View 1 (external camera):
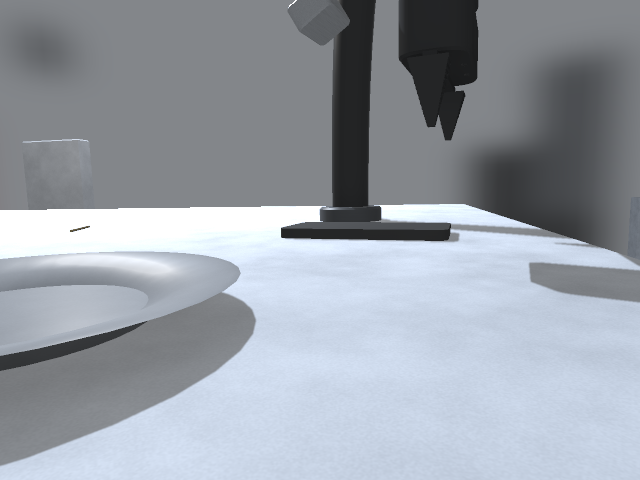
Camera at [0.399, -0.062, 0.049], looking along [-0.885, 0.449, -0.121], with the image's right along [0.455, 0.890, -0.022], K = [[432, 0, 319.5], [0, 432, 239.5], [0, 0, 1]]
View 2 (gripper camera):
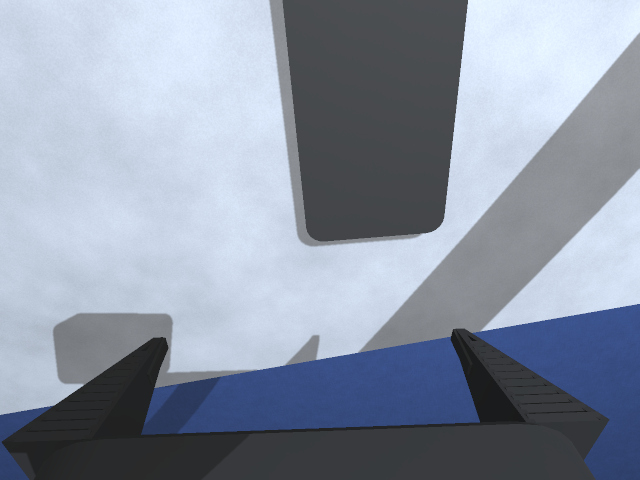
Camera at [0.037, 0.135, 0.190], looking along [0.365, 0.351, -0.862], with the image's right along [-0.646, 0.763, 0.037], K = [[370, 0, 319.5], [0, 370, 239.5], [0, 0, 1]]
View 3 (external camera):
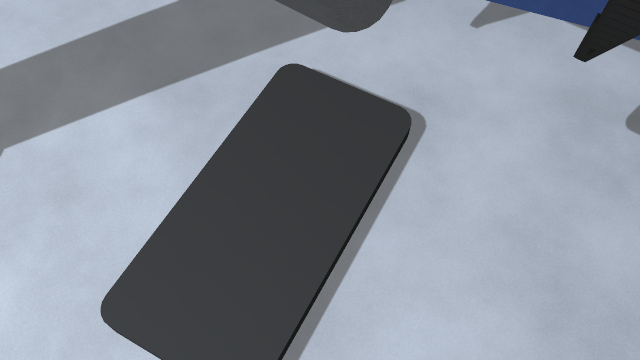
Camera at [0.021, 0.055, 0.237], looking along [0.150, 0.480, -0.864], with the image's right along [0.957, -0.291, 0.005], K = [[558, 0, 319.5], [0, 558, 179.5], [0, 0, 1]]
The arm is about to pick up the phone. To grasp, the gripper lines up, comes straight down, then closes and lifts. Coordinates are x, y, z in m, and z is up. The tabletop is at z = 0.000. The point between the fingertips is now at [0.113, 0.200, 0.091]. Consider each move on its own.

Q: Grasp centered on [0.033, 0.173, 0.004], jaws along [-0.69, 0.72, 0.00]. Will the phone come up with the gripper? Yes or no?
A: Yes

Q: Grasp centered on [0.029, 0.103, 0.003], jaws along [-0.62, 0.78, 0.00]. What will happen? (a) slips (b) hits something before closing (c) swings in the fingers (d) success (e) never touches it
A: b

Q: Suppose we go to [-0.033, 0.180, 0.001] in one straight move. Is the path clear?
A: No
